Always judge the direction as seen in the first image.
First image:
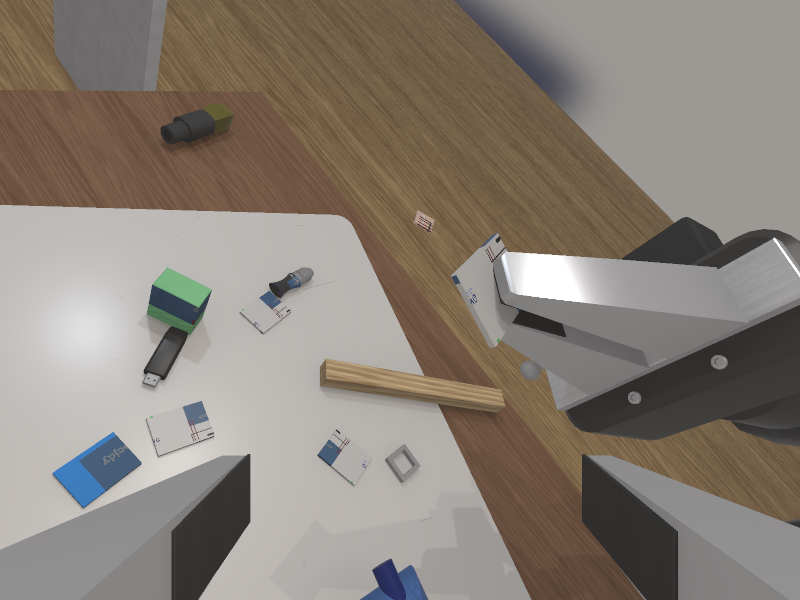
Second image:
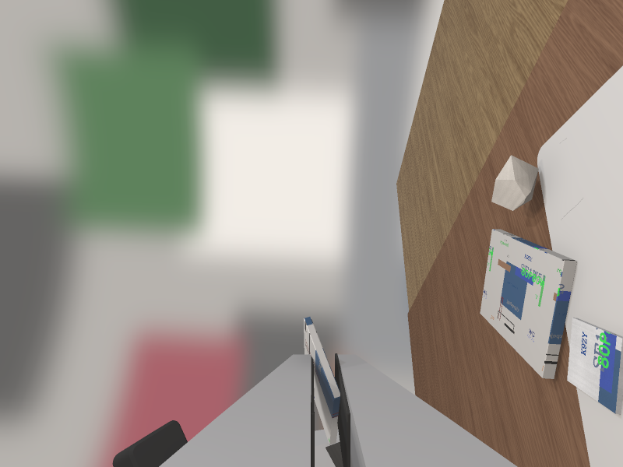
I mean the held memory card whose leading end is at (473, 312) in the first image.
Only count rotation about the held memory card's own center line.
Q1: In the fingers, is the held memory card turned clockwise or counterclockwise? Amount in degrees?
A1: Clockwise, 18°
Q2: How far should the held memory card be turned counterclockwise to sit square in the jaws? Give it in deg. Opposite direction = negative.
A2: 18
